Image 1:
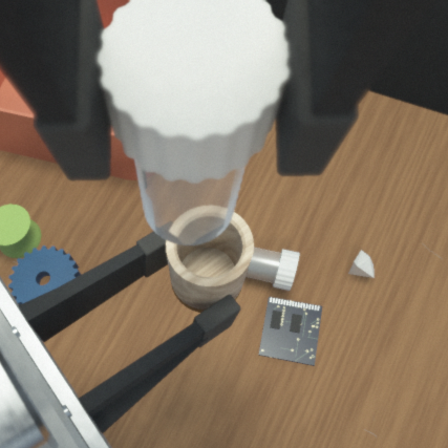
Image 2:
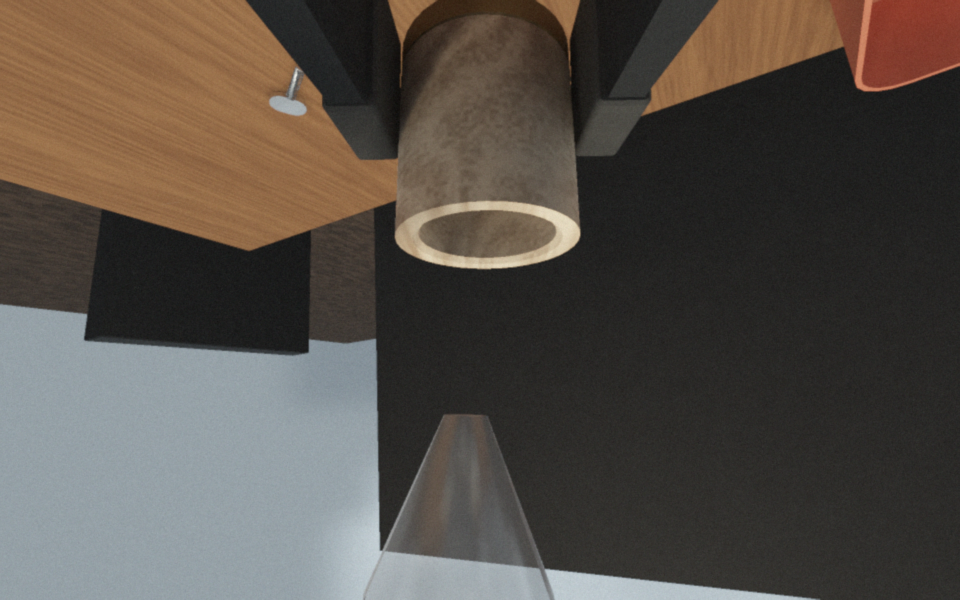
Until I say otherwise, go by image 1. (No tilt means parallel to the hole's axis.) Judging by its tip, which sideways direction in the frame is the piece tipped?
Left
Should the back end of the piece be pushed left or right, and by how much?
Left, 2°
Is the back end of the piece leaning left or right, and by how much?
Right, 2°
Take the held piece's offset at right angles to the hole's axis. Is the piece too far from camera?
No
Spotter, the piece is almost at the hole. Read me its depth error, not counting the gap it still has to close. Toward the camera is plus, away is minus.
+9.4 mm
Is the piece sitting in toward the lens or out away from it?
in
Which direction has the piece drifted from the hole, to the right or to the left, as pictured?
It has drifted to the left.
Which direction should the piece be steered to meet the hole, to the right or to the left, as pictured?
It should be steered to the right.
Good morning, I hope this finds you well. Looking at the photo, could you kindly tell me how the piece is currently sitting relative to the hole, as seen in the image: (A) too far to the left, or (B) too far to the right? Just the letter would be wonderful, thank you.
A
